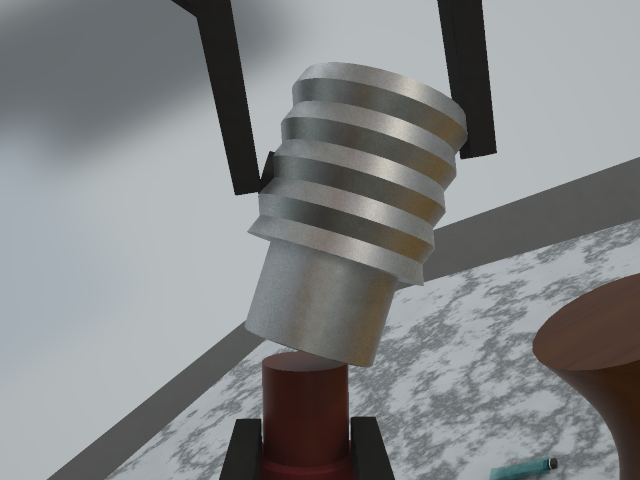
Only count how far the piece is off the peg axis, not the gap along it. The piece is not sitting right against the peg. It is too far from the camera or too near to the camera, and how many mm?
Too near to the camera, by 11.1 mm.

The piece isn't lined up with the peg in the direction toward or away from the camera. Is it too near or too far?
Too near

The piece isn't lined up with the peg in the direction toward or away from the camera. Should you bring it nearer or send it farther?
Farther

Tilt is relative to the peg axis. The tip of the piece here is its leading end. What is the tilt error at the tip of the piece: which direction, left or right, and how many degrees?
Left, 18°

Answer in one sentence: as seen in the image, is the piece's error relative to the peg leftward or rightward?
Its error is rightward.

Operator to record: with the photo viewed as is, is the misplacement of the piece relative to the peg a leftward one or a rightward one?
Rightward

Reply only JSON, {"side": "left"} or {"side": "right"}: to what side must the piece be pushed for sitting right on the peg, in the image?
{"side": "left"}

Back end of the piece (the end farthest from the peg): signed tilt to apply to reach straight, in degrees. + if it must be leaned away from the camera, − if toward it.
-6°

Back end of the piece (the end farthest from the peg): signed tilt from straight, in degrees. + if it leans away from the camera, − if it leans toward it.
6°

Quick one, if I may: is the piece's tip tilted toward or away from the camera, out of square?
Toward
